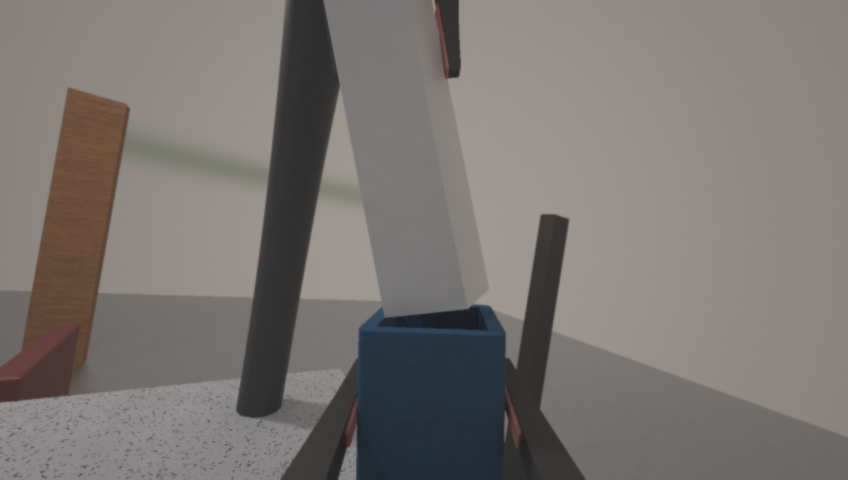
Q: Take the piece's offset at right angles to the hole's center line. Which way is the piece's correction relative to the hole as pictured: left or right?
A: Left
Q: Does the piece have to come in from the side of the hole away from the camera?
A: Yes
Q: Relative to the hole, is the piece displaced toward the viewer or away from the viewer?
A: Away from the viewer
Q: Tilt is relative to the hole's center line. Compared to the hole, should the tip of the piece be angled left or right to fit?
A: Left.
